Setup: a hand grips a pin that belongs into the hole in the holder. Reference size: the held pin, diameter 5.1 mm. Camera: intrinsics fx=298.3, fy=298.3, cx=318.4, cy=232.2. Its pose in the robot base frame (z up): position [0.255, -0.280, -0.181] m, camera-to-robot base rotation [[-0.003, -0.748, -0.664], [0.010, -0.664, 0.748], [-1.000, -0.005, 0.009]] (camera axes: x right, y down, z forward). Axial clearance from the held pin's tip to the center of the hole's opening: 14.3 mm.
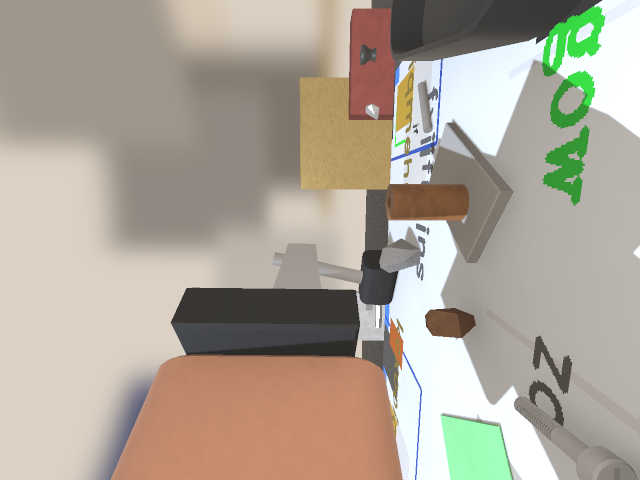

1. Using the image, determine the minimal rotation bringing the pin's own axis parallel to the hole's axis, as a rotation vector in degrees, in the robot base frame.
[7, -10, 0]
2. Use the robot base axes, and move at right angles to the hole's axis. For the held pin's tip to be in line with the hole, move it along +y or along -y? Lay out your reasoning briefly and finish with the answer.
Move down in the image ≈ -31.3 mm, along [-0.74, -0.68, 0.00]
Move farther from the camera ≈ 14.6 mm, along [-0.68, 0.74, 0.00]
y: -31.3 × -0.68 + 14.6 × 0.74 = 32.1 mm
Final answer: +y
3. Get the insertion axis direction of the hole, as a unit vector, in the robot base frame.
[0.00, 0.00, -1.00]
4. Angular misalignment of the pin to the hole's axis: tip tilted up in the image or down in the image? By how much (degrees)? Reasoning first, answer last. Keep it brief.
Tip at (361, 277)
30 mm back along its center line: (286, 261)
If it were straight, that would be at (284, 277)
The difference has a component of 16.3 px up in the image
At about 2.56 px/mm, that's 16.3 / 2.56 = 6.4 mm
Its back end leans asin(6.4 / 30) = 12° that way, so its tip points down in the image
Final answer: 12 degrees down
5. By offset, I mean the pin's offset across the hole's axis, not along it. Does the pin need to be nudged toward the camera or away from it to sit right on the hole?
Away from it
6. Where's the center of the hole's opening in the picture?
(389, 202)
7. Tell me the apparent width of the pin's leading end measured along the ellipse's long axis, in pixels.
13
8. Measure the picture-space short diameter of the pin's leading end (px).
2
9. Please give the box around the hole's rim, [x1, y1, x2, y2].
[388, 196, 390, 208]
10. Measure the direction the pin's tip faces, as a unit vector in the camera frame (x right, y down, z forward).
[0.98, 0.22, 0.02]
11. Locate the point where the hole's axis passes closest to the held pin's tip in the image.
(356, 202)
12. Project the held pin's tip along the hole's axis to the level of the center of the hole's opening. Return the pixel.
(397, 277)
